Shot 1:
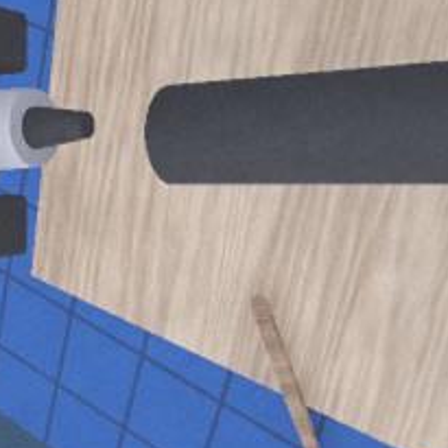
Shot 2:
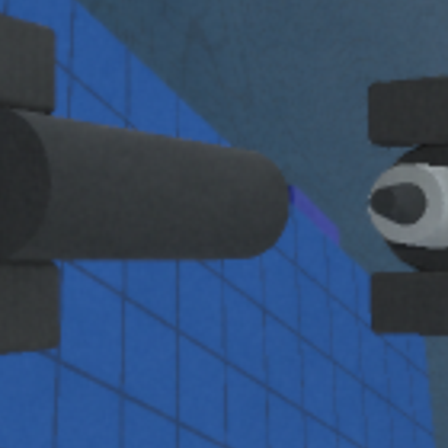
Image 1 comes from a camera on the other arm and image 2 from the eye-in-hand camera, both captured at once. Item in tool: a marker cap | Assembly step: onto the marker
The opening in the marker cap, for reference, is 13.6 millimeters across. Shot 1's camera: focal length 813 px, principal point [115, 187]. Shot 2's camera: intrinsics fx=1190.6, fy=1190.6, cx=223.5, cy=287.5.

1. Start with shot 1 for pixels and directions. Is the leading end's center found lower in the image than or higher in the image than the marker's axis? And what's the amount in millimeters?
2.1 mm lower

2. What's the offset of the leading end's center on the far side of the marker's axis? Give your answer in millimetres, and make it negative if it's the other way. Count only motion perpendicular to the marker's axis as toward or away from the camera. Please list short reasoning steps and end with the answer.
Shot 1: leading end at [170, 135], marker at [87, 125]
Shot 2: leading end at [241, 204], marker at [382, 201]
Let g be the gap along the axis, d the offset away from shot 1's camera, and s the offset downward in shot 1
s ≈ 2.1 mm
In shot 1 it looks 13.2 mm out along the axis: 0.81 g + 0.59 d - 0.01 s = 13.2
In shot 2 it looks 20.1 mm out along the axis: 0.36 g + 0.91 d + 0.21 s = 20.1
Solving: g = 0.8 mm, d = 21.3 mm
Answer: +21.3

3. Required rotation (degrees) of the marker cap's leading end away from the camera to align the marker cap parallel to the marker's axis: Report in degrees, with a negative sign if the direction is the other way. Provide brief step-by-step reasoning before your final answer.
If it were straight, the marker cap would be seen about 60° from end-on
It's seen about 59° from end-on
Its tail end leans 60 - 59 = 1° towards the camera, so its leading end points away from the camera
Answer: -1
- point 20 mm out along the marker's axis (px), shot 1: [217, 117]
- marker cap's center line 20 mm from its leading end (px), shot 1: [288, 129]
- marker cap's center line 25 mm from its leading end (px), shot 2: [151, 197]
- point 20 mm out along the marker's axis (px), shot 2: [323, 194]
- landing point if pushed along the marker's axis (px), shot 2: [243, 204]
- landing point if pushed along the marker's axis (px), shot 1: [167, 135]

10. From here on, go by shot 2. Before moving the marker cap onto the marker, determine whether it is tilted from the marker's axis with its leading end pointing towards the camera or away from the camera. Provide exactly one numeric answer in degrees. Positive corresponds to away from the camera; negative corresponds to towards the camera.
+1
